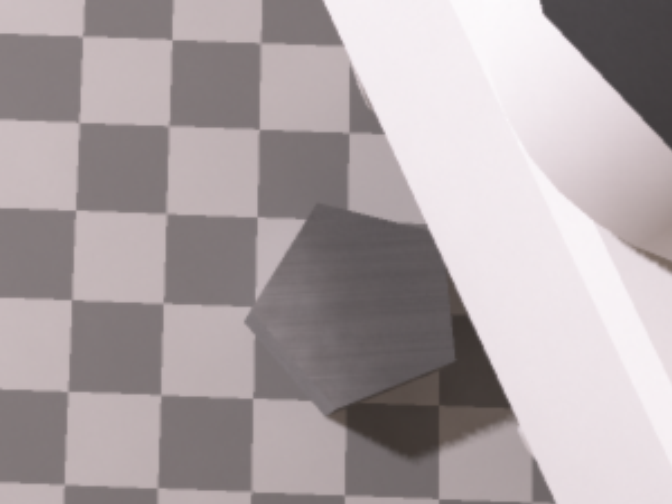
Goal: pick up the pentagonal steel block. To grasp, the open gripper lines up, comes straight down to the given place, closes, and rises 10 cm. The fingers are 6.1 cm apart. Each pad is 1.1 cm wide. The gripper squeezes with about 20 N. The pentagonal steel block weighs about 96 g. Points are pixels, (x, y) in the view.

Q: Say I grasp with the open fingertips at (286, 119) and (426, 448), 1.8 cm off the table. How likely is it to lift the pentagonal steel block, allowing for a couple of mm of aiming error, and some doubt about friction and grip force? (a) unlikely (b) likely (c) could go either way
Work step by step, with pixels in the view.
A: Way in: clear.
Between the pads: nothing. They close 0.3 cm short of it.
Answer: a
